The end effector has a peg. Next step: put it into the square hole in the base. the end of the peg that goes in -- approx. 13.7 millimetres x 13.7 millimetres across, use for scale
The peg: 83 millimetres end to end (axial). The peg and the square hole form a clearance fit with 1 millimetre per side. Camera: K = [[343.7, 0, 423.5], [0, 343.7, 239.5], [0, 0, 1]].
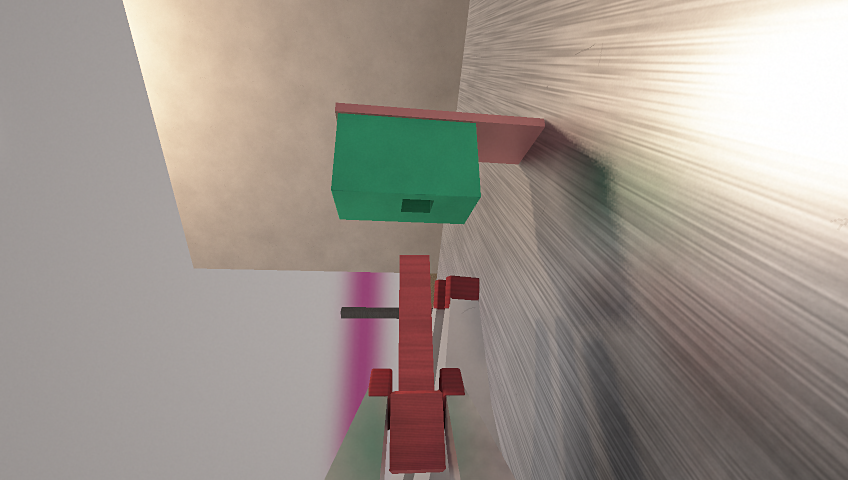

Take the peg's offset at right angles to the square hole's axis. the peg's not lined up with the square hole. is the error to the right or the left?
to the left
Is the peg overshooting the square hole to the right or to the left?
left
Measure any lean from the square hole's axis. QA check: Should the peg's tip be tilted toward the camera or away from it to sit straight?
The tip should be tilted 9.0° toward the camera.
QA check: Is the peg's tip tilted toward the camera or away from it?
The tip is tilted 9.0° away from the camera.
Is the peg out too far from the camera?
No
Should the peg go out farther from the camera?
Yes
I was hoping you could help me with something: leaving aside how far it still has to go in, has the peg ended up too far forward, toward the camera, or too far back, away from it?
forward
